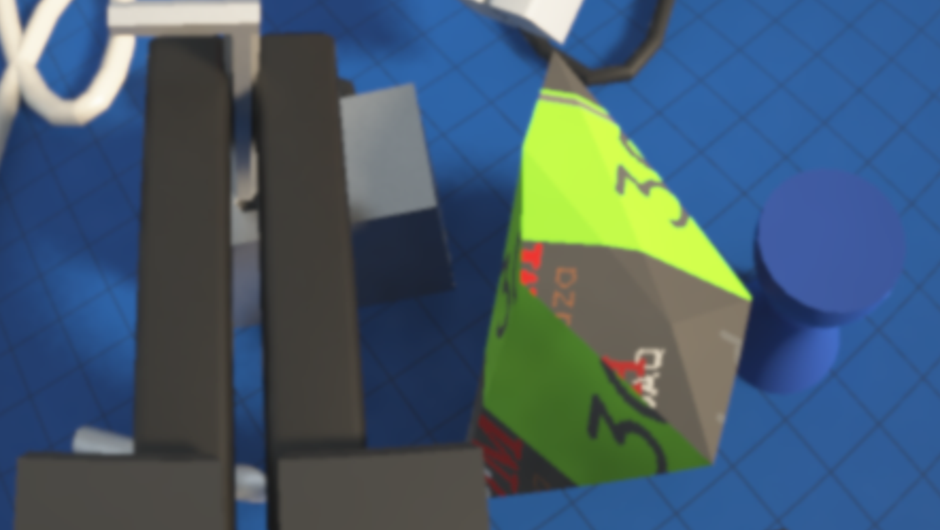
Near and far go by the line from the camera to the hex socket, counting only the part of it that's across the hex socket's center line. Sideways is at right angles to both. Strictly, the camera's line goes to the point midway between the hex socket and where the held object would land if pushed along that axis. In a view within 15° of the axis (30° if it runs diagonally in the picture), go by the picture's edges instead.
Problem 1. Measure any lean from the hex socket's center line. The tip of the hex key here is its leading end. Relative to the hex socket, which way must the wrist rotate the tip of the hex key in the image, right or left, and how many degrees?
Right, 13 degrees
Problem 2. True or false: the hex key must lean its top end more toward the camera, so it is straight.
False
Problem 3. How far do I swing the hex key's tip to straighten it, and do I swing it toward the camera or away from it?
11°, toward the camera
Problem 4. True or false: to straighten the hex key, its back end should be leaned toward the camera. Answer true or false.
false
